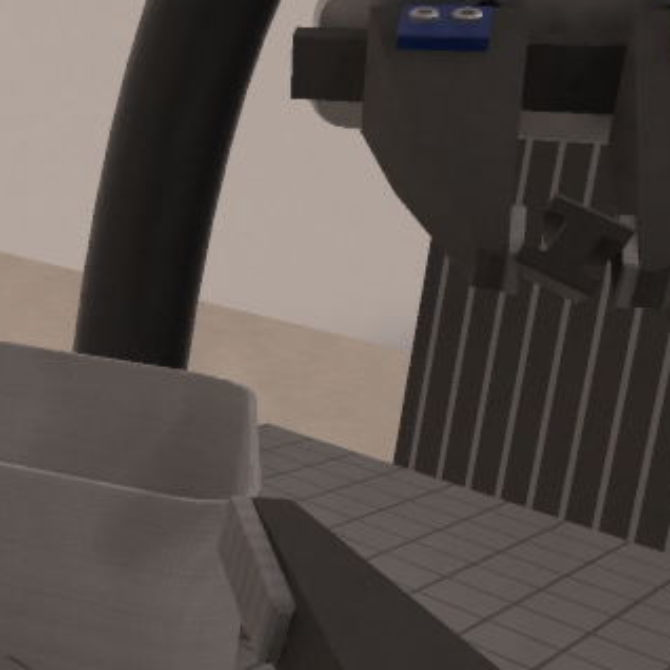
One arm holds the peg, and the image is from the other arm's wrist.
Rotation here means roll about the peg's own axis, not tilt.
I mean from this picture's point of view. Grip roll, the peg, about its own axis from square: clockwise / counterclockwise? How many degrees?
Clockwise, 23 deg

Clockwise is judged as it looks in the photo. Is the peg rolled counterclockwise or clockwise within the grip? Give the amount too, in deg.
Clockwise, 23 deg

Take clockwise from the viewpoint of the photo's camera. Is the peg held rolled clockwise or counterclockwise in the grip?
Clockwise
